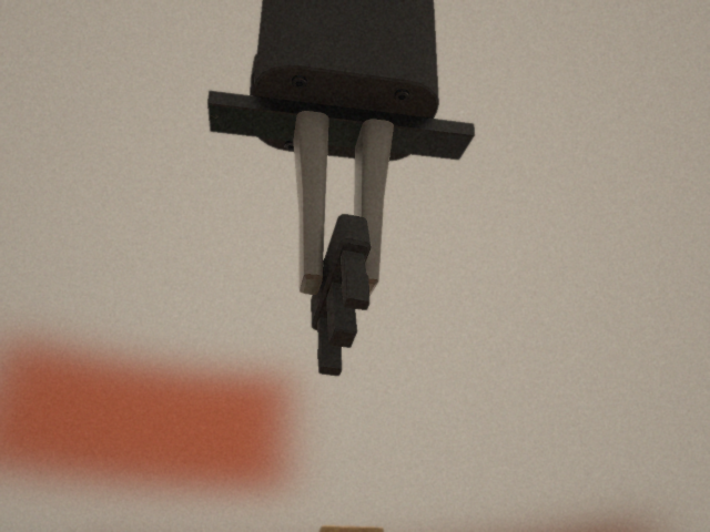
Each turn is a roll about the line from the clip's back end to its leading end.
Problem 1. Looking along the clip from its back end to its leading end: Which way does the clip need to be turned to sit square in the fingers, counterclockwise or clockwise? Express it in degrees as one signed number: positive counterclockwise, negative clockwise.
-7
